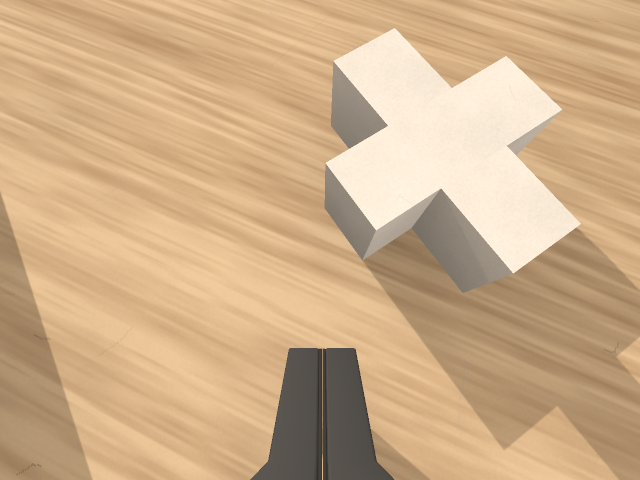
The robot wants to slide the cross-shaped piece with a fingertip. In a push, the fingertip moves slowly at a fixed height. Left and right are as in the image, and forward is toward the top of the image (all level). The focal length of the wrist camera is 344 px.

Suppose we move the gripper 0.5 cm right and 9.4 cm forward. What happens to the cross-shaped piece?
It slides, and turns clockwise by about 50° (seen from above).

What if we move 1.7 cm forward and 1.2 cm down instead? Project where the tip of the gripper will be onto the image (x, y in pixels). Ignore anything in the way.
(322, 319)

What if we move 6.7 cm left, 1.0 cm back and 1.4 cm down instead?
(119, 404)

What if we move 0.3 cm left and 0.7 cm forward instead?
(311, 349)

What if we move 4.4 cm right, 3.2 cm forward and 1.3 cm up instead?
(474, 258)
